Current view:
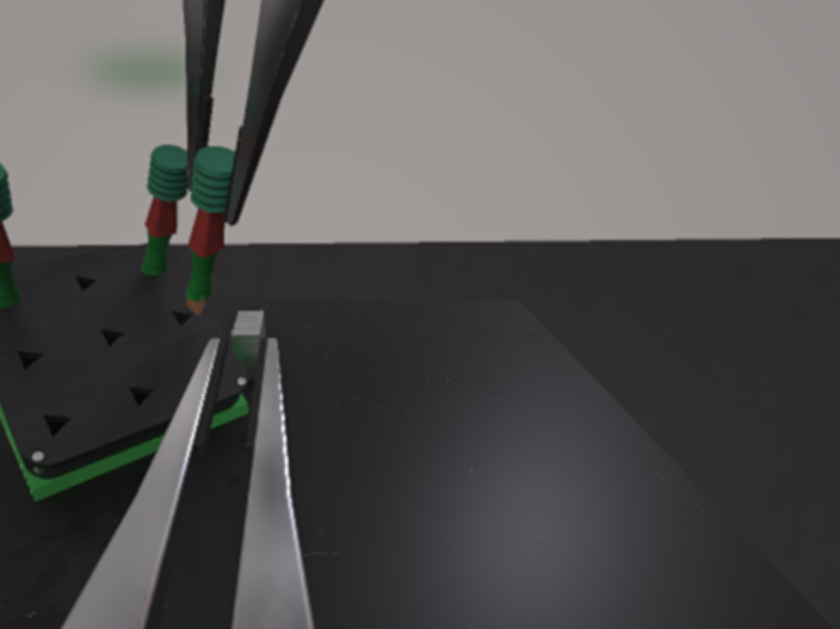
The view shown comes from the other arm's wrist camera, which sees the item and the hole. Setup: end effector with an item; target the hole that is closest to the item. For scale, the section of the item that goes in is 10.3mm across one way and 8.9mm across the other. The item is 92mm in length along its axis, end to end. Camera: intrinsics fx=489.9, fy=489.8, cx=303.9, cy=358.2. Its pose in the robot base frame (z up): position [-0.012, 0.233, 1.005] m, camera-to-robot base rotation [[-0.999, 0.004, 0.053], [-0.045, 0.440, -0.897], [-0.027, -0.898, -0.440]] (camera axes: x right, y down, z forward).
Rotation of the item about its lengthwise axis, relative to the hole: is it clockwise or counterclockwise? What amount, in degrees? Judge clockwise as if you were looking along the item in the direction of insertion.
Hard to tell from this view: somewhere between 1° clockwise and 27° counterclockwise. A closer look or another angle would help.
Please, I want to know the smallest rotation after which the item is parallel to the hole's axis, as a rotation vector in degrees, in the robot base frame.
[-2, -5, 2]
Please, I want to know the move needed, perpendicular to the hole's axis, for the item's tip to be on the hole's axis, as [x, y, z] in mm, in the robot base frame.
[6.1, -2.0, 4.1]
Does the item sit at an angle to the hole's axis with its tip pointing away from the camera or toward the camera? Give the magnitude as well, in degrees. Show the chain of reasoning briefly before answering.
Tip at (197, 308)
50 mm back along its center line: (207, 238)
If it were straight, that would be at (216, 243)
The difference has a component of 2.6 px away from the camera
At about 1.52 px/mm, that's 2.6 / 1.52 = 1.7 mm
Its back end leans asin(1.7 / 50) = 2° that way, so its tip points toward the camera
Answer: toward, 2°
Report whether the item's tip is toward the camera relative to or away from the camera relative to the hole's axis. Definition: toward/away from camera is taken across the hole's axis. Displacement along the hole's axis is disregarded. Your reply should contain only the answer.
toward
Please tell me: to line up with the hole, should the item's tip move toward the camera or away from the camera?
away
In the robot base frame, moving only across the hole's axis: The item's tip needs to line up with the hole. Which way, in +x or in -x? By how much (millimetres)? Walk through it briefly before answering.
Move right ≈ -6.8 mm, along [-0.92, -0.15, -0.37]
Move away from the camera ≈ 3.4 mm, along [-0.05, -0.88, 0.47]
x: -6.8 × -0.92 + 3.4 × -0.05 = 6.1 mm
Answer: +x, 6.1 mm
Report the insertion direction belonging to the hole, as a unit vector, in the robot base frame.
[0.39, -0.45, -0.80]
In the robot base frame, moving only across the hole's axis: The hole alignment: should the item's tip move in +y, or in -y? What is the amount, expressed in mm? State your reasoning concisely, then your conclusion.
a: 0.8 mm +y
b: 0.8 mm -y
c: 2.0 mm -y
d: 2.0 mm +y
Move right ≈ -6.8 mm, along [-0.92, -0.15, -0.37]
Move away from the camera ≈ 3.4 mm, along [-0.05, -0.88, 0.47]
y: -6.8 × -0.15 + 3.4 × -0.88 = -2.0 mm
Answer: c
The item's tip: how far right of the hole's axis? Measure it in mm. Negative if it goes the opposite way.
+6.8
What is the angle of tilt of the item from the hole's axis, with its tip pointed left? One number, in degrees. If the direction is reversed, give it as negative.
-5
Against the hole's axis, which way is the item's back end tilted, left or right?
left
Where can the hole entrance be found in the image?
(181, 316)
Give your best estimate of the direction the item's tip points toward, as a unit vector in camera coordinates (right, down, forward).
[-0.27, 0.57, 0.78]
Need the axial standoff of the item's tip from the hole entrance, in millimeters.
15.2 mm
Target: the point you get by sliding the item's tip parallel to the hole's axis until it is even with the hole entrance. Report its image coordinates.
(192, 324)
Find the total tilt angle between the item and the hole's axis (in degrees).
6°
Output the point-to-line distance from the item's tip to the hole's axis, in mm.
7.6 mm
